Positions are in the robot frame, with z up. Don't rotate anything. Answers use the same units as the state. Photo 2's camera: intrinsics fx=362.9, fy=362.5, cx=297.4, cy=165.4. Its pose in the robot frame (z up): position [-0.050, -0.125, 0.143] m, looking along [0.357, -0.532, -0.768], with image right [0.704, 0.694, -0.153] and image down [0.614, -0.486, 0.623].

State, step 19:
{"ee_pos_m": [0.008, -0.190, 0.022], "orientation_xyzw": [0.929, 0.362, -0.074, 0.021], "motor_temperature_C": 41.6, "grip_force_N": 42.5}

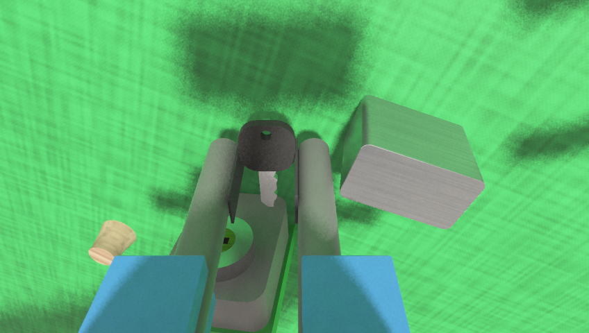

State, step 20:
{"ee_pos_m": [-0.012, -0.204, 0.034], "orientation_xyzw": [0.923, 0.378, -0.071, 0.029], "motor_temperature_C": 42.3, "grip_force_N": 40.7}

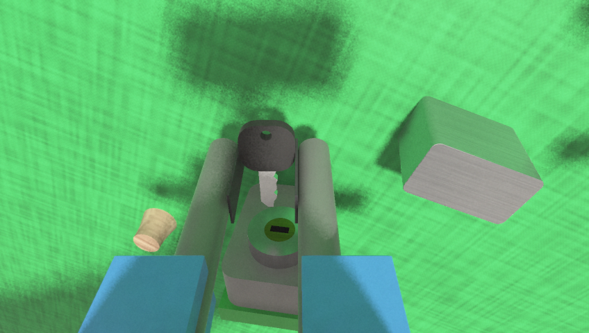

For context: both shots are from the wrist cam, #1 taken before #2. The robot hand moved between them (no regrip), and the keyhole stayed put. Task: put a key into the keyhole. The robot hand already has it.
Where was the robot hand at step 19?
[0.008, -0.190, 0.022]
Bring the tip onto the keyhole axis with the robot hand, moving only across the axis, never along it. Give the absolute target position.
[-0.010, -0.202, 0.034]
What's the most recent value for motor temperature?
42.3 C
